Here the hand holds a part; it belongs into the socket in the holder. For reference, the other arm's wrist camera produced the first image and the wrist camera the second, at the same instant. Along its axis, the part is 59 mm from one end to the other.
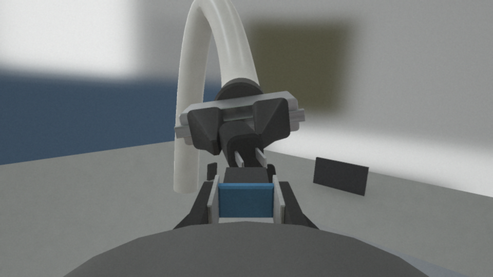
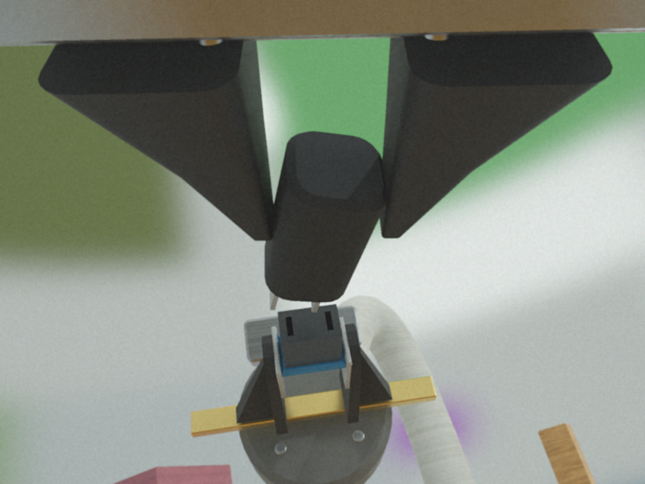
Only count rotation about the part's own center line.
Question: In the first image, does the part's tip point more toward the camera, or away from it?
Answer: toward
